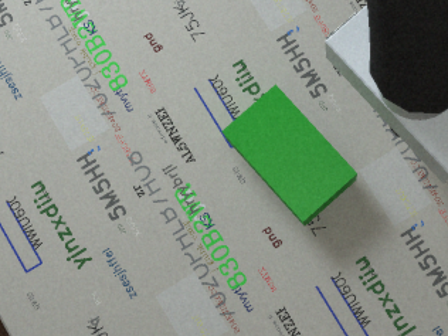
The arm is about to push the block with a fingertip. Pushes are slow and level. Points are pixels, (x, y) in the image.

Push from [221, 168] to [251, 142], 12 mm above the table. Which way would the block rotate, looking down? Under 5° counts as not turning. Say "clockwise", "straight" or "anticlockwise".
clockwise
